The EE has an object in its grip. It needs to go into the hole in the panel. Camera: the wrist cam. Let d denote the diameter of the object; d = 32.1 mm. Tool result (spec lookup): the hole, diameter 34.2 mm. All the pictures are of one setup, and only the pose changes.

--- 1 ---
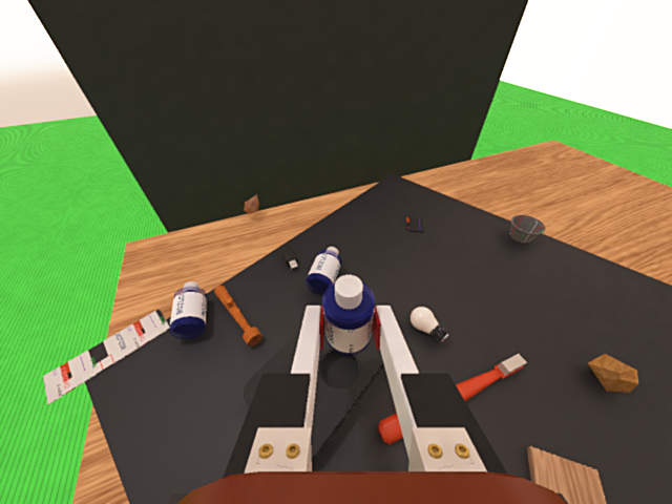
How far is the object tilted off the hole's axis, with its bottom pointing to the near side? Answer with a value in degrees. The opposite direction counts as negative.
-1
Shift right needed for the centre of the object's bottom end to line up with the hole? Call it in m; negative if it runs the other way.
-0.006
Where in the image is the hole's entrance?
(339, 366)
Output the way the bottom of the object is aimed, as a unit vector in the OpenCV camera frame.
[0.03, 0.70, 0.72]

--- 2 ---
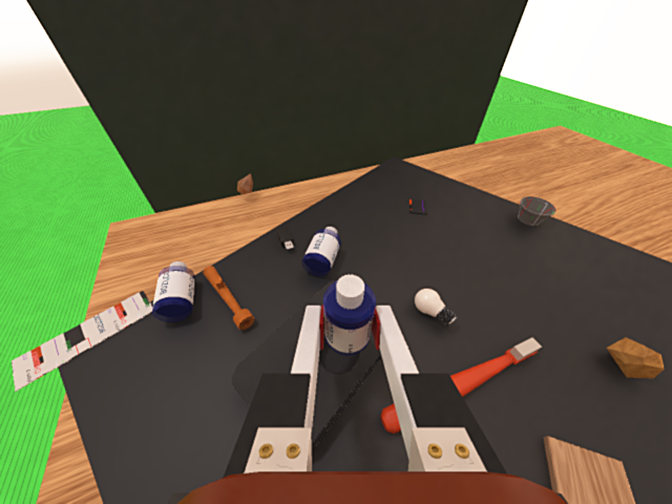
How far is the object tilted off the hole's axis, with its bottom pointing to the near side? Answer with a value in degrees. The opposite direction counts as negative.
0
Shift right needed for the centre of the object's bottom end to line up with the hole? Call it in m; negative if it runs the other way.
-0.006
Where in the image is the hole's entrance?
(338, 350)
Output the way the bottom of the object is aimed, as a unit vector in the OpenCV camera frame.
[0.00, 0.70, 0.72]

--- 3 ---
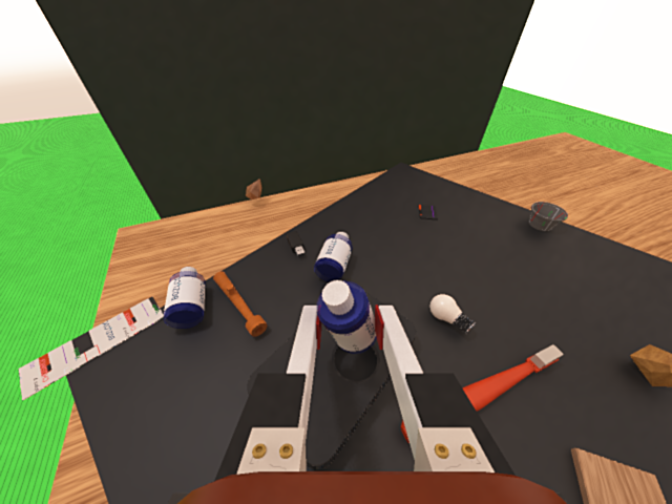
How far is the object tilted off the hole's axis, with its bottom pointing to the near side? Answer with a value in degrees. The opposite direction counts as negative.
-9
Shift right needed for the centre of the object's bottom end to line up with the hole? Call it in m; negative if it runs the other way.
+0.002
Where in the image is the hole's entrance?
(355, 357)
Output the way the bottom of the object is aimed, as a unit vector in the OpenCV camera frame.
[0.25, 0.60, 0.76]

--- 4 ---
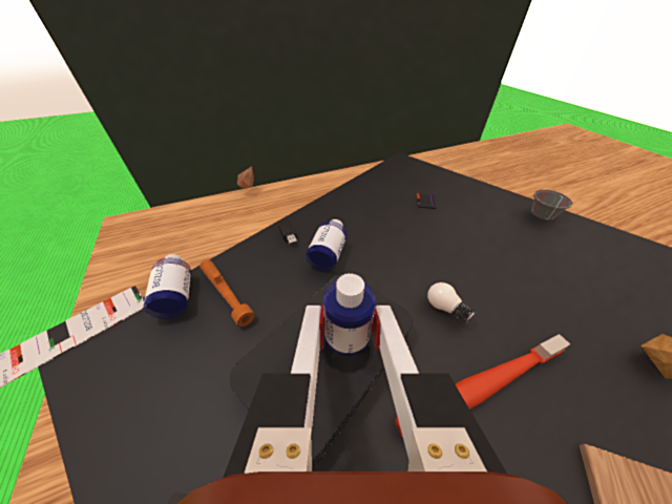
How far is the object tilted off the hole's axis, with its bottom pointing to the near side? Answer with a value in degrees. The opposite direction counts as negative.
0
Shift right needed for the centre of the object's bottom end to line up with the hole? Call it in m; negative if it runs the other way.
+0.001
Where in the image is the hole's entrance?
(347, 347)
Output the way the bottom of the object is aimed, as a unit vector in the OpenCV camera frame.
[0.00, 0.71, 0.70]

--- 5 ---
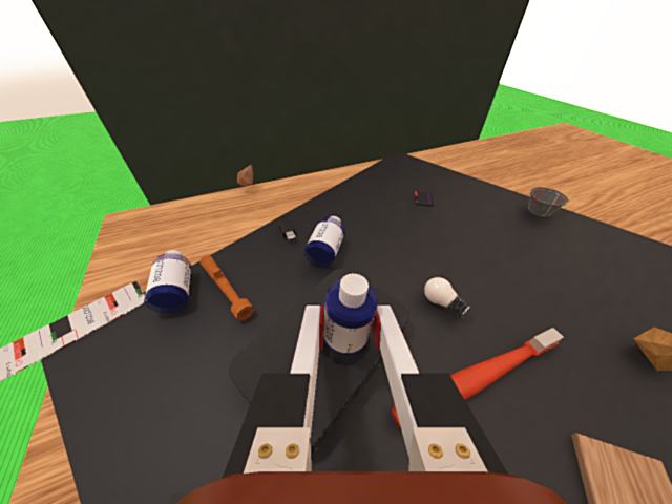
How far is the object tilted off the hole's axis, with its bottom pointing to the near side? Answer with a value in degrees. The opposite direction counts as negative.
0
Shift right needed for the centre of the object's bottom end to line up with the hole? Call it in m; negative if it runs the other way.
0.000
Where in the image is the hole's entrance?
(344, 340)
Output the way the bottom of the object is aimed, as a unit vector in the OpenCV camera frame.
[-0.07, 0.71, 0.70]

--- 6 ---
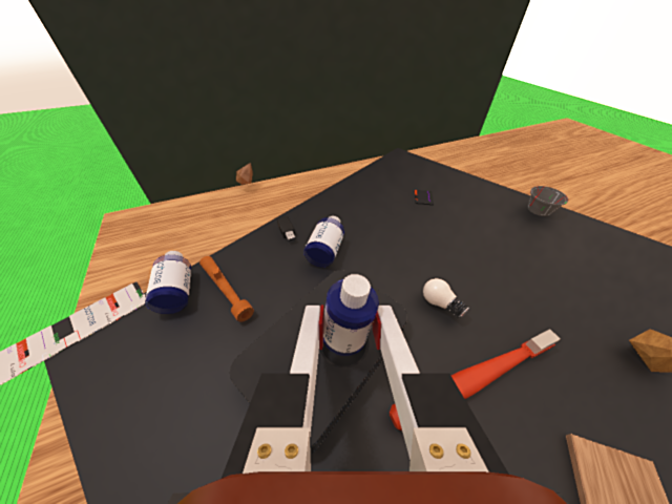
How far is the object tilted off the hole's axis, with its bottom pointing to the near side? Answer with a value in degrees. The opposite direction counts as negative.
+1
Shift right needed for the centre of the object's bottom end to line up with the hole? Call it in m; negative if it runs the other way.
0.000
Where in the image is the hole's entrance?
(343, 342)
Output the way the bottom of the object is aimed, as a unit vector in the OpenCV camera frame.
[-0.10, 0.70, 0.71]

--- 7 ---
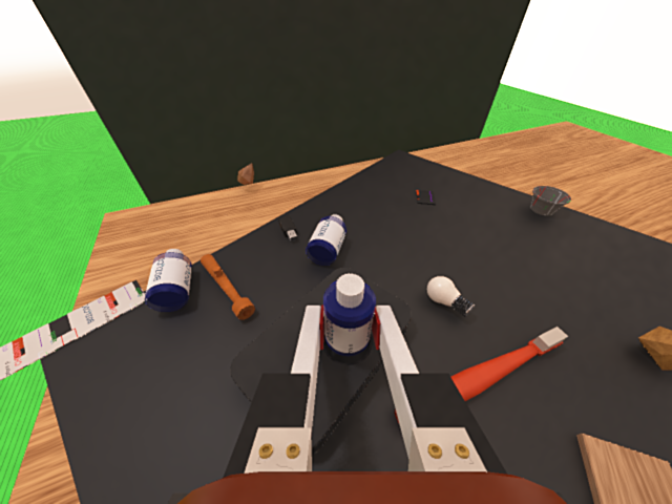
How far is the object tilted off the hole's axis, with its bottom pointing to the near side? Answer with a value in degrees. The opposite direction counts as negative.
0
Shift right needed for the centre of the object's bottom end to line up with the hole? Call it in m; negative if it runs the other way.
0.000
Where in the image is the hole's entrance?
(347, 339)
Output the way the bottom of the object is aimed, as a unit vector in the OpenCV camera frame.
[0.00, 0.71, 0.70]

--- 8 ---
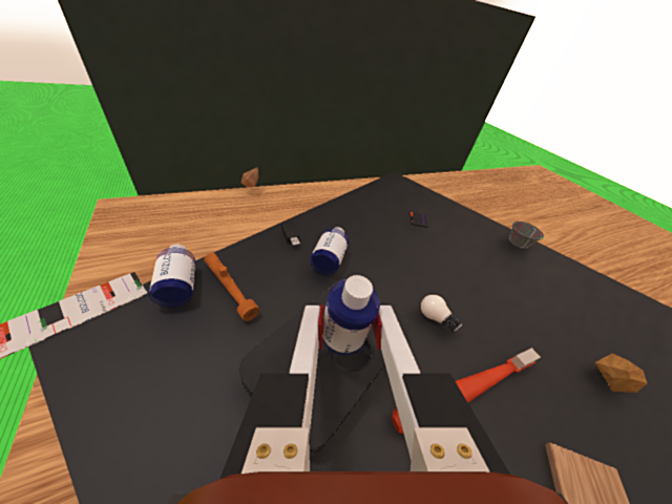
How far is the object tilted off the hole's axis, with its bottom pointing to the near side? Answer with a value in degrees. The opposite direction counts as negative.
-3
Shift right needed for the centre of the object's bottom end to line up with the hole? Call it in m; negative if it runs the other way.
+0.009
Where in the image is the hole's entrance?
(350, 347)
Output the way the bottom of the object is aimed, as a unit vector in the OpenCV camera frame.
[-0.14, 0.68, 0.72]
